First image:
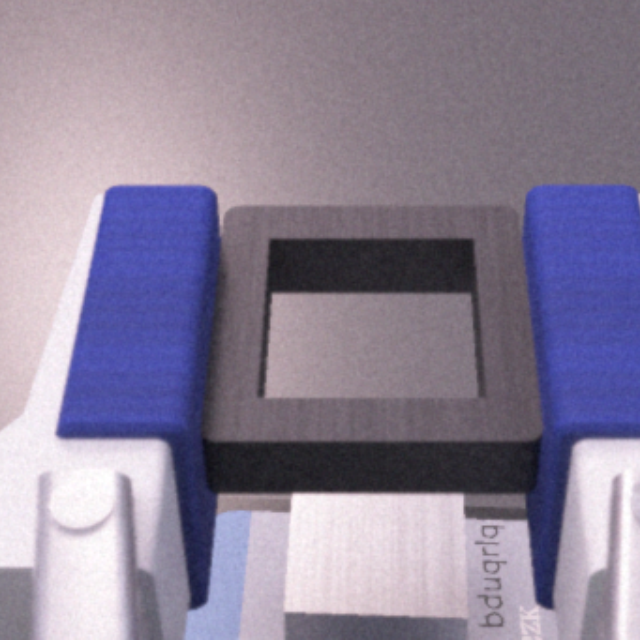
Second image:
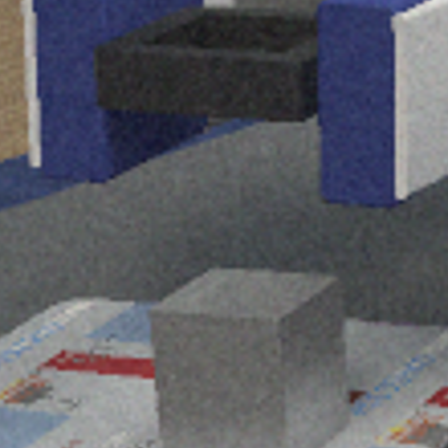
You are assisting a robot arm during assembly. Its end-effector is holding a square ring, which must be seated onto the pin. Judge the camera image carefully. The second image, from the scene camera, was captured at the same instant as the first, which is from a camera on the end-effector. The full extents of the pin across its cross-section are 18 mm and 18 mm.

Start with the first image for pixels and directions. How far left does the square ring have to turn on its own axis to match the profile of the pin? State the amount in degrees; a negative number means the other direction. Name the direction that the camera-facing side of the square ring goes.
+1

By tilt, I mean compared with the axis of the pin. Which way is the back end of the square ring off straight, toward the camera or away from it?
Toward the camera, by 2°.

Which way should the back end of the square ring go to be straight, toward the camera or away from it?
Away from the camera, by 2°.

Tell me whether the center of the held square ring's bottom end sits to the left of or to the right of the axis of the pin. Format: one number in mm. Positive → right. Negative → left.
-1.5

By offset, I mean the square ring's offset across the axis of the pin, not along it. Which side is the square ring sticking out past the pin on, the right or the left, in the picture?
left

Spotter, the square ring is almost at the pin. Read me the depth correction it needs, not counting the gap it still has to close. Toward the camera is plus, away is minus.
-1.3 mm

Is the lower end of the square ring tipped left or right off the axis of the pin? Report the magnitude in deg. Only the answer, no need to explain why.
Right, 2°
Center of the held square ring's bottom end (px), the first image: (371, 369)
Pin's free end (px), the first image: (377, 538)
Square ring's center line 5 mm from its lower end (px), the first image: (371, 332)
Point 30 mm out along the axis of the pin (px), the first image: (389, 329)
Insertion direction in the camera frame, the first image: [-0.04, 0.80, 0.59]
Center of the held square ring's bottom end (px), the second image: (245, 91)
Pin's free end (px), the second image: (245, 293)
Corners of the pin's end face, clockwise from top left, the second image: (148, 309), (213, 267), (340, 276), (278, 320)
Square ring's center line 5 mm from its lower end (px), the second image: (244, 51)
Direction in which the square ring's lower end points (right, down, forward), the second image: [0.07, 0.95, 0.30]
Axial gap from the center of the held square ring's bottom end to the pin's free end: 26.0 mm
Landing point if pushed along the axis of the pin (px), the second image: (260, 290)
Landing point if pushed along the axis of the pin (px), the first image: (362, 547)
